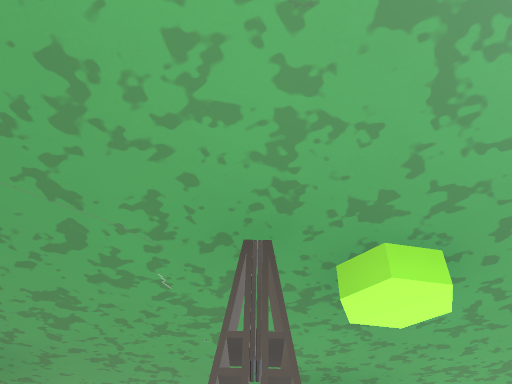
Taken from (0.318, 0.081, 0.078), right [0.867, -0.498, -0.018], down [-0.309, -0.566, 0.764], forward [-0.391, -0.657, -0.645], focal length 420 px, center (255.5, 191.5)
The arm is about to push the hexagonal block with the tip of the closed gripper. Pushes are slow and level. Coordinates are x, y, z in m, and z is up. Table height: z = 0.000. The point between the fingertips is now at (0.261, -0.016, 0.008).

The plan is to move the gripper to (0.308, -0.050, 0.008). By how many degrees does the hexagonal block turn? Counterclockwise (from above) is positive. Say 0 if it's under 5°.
-43

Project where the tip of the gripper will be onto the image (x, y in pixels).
(436, 268)

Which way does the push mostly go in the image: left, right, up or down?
right

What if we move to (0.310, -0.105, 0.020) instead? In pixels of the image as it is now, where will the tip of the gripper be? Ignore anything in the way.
(480, 356)

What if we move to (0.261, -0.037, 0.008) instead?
(288, 284)

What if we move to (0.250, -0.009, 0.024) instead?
(209, 301)
